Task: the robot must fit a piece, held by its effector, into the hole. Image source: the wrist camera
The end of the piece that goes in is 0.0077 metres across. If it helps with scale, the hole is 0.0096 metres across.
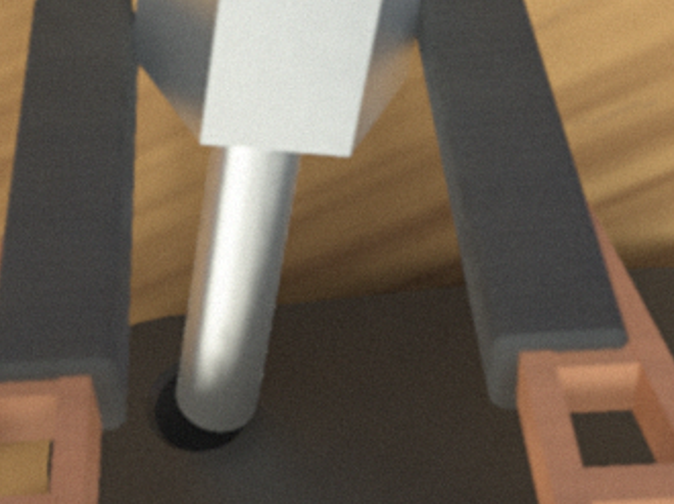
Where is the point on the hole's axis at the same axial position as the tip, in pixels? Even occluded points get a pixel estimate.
(197, 384)
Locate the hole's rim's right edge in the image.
(249, 389)
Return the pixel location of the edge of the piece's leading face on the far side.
(209, 361)
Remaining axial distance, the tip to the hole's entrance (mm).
3 mm
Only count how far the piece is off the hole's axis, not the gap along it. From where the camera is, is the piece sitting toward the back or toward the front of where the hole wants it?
front
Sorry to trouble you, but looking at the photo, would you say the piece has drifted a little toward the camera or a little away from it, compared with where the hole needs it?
toward
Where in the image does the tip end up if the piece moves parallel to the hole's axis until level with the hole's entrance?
(220, 413)
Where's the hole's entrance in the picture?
(201, 401)
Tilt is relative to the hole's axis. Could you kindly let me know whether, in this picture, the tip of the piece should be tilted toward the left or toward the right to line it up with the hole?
The tip should be tilted toward the right.
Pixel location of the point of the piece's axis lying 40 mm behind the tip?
(269, 63)
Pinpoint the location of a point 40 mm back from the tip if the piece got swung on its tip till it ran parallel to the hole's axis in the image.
(145, 68)
